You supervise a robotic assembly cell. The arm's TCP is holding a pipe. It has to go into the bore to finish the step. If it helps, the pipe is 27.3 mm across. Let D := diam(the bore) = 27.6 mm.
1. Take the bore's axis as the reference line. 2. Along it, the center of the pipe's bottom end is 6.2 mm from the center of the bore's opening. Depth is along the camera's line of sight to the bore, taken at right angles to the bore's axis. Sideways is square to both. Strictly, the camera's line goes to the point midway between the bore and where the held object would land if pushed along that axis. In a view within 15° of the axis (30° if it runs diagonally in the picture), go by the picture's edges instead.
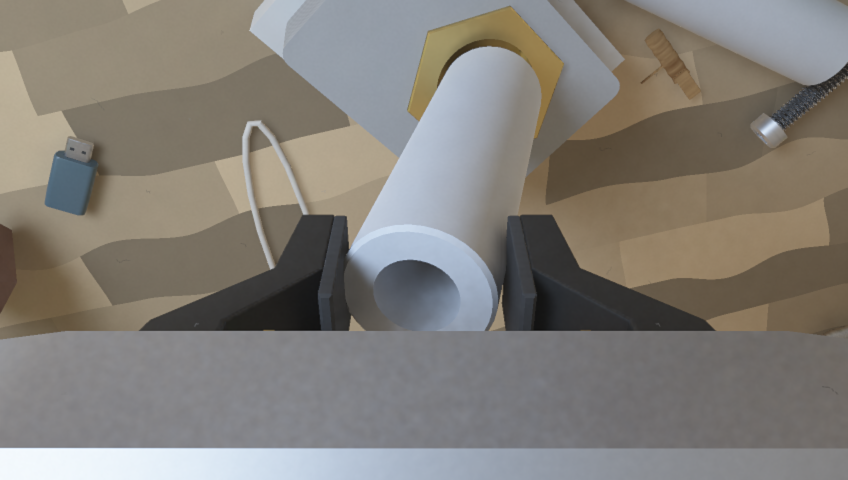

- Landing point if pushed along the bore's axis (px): (486, 88)
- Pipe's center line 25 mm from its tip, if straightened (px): (511, 133)
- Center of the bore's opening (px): (485, 88)
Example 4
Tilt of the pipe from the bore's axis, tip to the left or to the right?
Right
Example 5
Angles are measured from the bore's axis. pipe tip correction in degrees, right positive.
-17
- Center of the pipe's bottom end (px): (490, 96)
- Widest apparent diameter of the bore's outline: 101 px
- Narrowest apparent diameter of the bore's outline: 91 px
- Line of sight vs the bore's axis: 24°
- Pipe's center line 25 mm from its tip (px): (476, 133)
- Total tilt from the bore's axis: 19°
